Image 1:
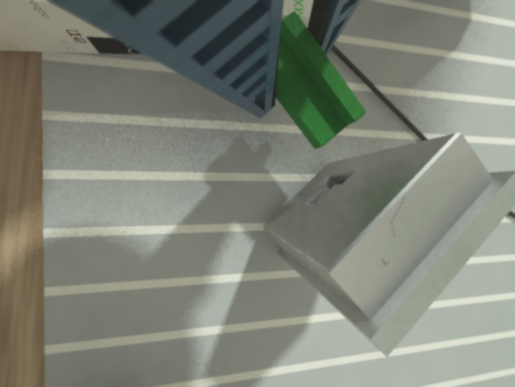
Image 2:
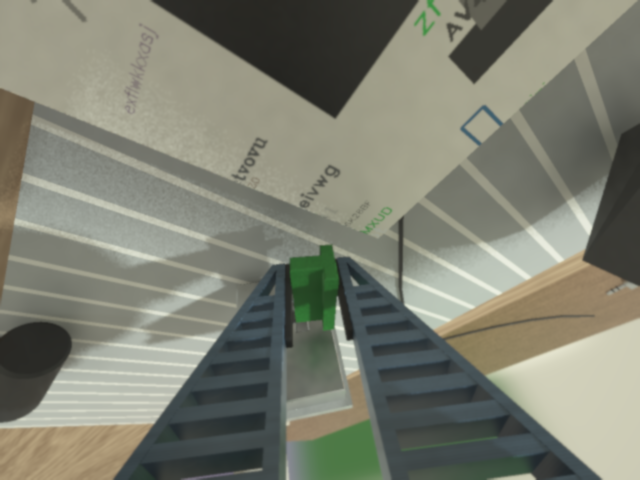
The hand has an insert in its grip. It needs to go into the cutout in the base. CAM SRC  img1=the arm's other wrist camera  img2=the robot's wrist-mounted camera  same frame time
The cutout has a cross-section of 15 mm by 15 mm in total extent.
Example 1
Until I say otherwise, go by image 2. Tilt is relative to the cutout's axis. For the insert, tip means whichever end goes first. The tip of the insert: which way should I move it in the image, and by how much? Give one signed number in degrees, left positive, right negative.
-3°

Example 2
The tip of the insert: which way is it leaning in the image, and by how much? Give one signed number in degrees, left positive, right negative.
3°

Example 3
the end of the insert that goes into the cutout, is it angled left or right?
left

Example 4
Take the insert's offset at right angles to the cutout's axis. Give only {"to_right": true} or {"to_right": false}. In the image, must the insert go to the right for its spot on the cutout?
{"to_right": false}

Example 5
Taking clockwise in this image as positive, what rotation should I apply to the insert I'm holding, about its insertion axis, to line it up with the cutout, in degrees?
-4°

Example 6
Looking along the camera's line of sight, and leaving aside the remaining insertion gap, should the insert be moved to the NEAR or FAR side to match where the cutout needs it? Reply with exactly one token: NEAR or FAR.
FAR
